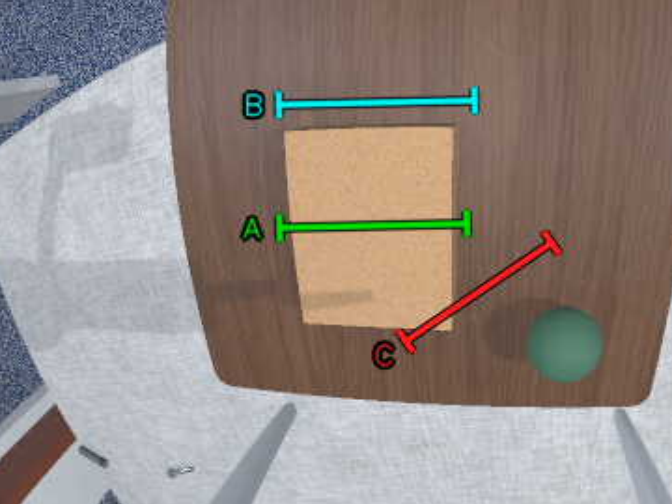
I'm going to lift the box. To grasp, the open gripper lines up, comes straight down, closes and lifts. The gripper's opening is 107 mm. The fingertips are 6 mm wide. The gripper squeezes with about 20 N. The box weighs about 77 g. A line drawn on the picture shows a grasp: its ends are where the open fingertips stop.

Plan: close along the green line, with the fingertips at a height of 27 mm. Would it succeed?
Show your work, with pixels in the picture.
Open fingertips: (279, 227) and (466, 223)
Way in: clear.
The fingers overlap it by 4 mm from their tips.
Width at the pads: 89 mm
Once gripped, the pads press on it head-on.
Weight: about 77 g
Center of mass: (375, 225), 4 mm horizontally from the middle of where it's gripped
The pads can hold that.
Answer: Yes
